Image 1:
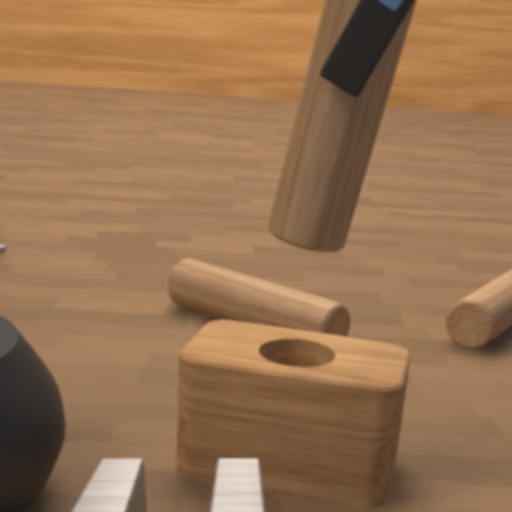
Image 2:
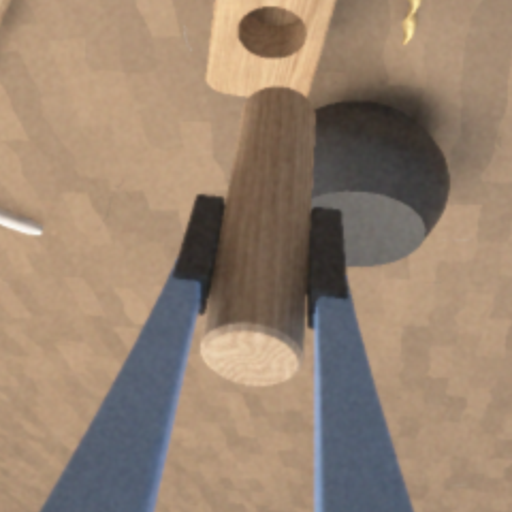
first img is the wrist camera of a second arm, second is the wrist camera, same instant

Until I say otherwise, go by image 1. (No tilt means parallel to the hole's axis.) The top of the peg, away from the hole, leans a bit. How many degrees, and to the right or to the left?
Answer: 10° to the right
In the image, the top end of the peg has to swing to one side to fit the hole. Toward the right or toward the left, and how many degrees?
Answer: Toward the left, 10°
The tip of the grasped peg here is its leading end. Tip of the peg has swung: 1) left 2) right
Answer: 1
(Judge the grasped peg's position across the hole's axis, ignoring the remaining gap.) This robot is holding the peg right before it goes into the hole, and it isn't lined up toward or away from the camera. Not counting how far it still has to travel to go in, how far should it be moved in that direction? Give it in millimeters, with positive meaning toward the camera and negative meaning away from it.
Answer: -4.0 mm
